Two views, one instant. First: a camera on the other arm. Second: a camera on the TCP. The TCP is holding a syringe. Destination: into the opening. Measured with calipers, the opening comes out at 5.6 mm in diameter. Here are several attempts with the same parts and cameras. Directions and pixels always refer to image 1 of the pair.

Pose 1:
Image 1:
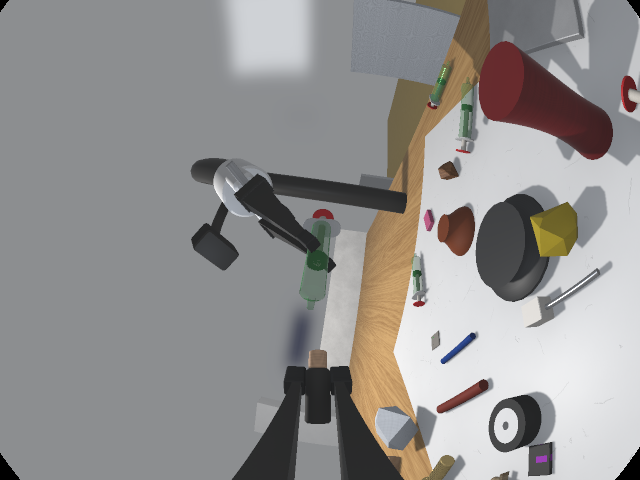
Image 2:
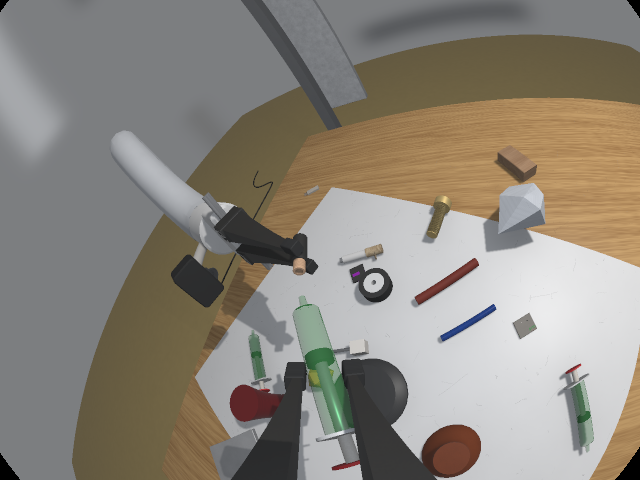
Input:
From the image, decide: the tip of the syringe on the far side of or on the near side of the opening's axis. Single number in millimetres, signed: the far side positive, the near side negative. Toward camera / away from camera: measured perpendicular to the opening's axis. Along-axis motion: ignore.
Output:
5

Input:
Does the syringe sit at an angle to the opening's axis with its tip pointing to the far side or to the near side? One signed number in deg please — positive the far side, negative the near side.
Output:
-12
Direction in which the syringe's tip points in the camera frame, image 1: [-0.09, 0.57, -0.81]

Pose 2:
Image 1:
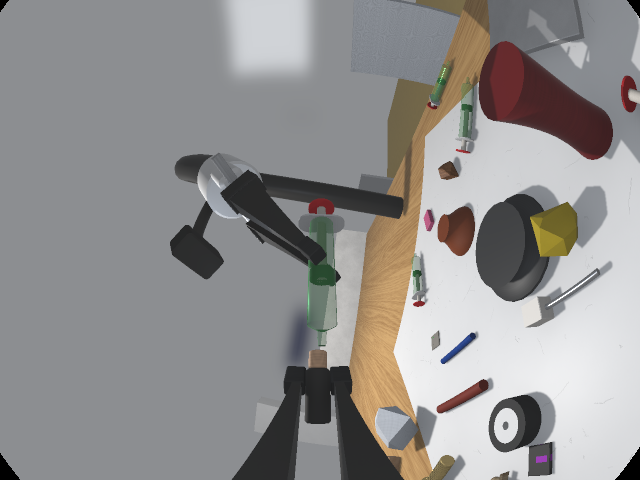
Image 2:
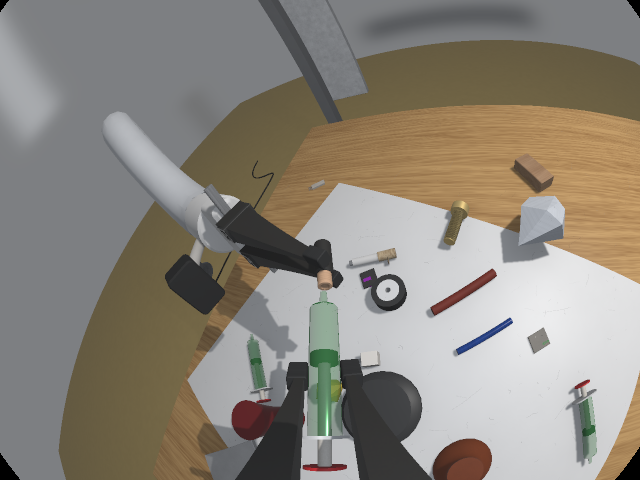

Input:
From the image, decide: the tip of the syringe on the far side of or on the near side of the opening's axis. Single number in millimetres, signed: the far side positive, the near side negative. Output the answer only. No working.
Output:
-2

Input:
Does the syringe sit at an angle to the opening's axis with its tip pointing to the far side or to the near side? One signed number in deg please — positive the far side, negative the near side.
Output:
2
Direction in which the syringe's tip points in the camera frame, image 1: [0.00, 0.76, -0.65]

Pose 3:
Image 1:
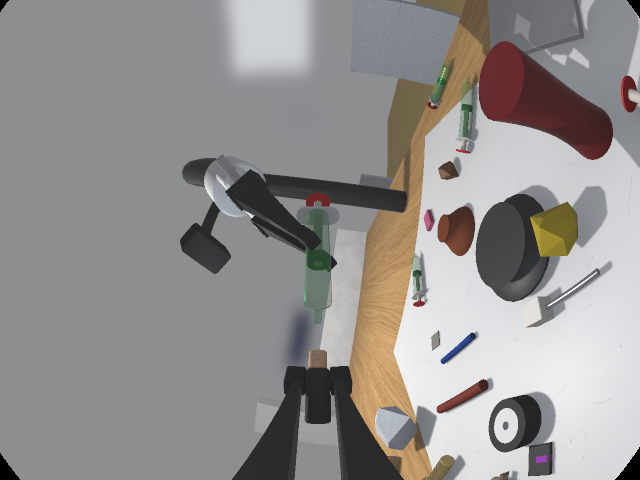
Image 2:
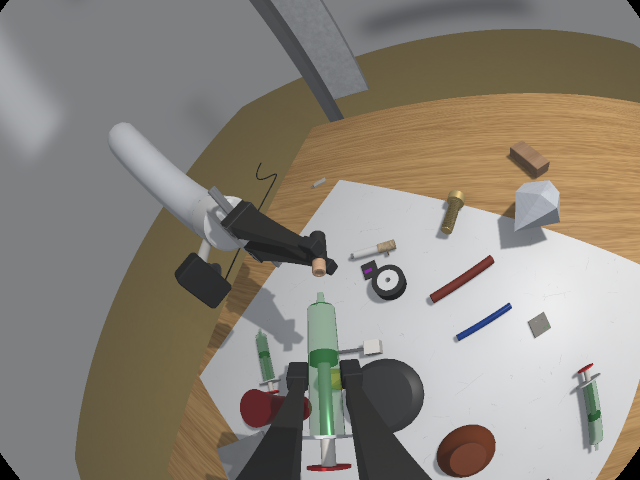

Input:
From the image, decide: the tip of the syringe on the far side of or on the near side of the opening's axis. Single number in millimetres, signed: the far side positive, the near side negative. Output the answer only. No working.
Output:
0

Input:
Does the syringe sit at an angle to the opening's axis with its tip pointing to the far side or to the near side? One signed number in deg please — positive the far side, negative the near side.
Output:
0
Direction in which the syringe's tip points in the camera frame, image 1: [0.00, 0.73, -0.68]

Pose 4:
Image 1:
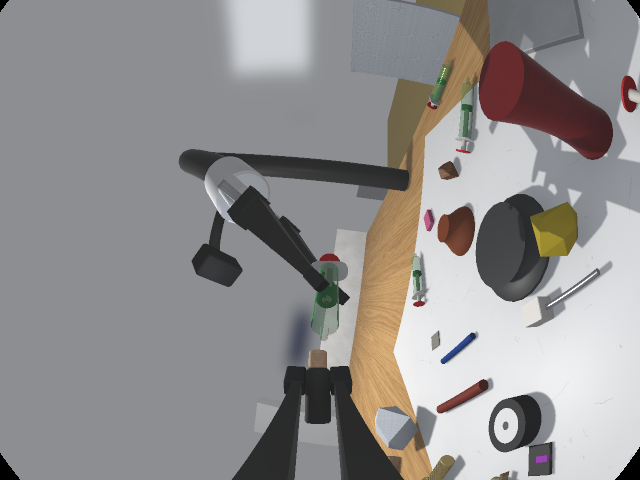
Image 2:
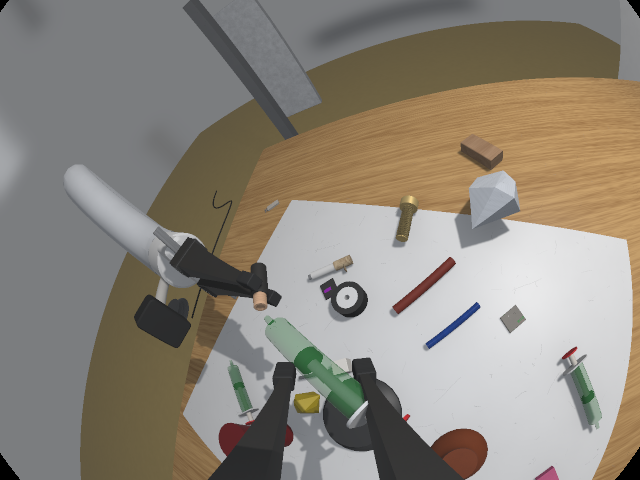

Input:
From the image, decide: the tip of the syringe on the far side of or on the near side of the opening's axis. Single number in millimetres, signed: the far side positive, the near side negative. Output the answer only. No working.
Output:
2

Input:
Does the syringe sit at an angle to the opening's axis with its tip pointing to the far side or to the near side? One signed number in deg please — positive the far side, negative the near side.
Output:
-30
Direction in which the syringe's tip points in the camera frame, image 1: [-0.07, 0.29, -0.95]

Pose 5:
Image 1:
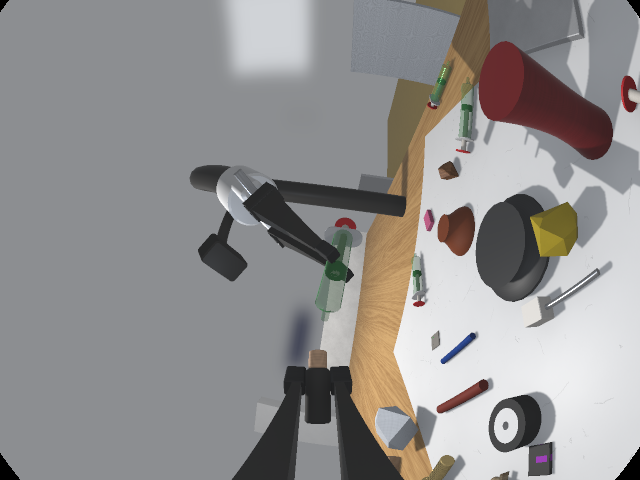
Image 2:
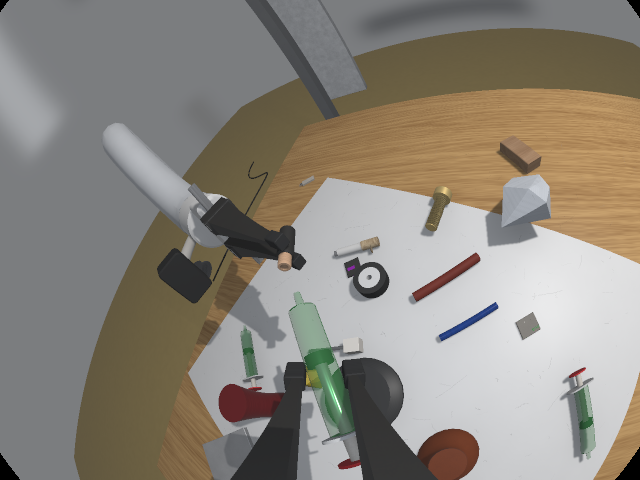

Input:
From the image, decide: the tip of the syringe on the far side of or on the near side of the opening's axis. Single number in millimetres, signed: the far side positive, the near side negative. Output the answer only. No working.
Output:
8

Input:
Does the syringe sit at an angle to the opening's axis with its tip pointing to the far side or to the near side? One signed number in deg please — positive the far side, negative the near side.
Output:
-12
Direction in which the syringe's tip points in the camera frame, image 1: [-0.21, 0.56, -0.80]
